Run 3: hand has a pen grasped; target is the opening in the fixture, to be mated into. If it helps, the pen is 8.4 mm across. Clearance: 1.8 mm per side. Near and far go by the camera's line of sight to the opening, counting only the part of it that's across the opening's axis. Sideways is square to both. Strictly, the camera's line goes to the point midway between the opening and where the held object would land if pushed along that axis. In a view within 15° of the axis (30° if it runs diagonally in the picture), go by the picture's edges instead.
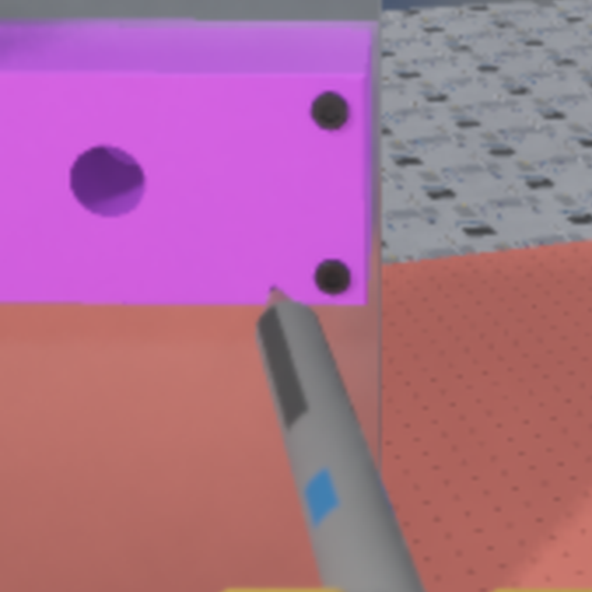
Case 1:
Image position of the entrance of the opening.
(107, 181)
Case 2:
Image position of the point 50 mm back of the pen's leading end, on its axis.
(323, 438)
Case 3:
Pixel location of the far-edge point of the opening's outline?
(96, 214)
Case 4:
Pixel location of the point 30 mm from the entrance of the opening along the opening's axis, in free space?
(68, 253)
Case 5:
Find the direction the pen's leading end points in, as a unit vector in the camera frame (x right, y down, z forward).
[-0.19, -0.35, 0.92]
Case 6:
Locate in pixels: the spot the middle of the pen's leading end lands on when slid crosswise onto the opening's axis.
(60, 268)
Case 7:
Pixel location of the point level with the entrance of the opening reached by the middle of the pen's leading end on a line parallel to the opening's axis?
(292, 199)
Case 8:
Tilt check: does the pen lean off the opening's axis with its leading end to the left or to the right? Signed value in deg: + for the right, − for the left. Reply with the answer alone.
-8.5
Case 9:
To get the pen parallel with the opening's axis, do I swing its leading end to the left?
No
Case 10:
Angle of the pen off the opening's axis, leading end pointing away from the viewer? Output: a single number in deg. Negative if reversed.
8.1
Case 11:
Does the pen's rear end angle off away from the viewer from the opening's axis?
No
